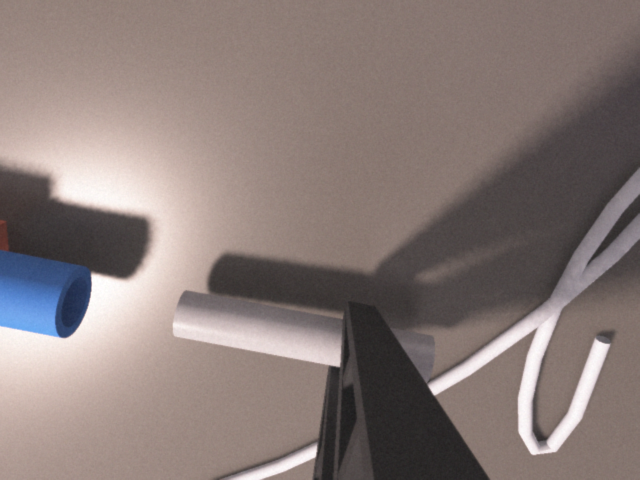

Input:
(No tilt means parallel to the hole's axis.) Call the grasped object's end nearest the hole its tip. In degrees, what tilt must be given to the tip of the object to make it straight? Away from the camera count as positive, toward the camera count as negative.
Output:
-3°
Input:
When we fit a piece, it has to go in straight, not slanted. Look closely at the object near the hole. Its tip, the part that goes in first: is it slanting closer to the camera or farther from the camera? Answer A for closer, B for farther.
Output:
B
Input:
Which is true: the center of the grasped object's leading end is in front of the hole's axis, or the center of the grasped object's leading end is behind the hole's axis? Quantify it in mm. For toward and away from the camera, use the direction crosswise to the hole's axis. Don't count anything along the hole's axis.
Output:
behind, 2.9 mm
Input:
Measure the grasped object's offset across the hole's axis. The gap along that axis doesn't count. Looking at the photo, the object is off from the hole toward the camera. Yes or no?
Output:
No
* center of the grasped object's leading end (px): x=181, y=313
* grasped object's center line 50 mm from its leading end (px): x=384, y=350
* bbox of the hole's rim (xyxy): [61, 277, 87, 327]
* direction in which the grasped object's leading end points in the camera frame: [-0.98, -0.18, 0.01]
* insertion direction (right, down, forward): [-0.98, -0.20, -0.04]
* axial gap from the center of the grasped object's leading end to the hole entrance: 24.0 mm
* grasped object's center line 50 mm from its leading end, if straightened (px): x=382, y=351
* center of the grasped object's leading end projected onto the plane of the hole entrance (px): x=82, y=294
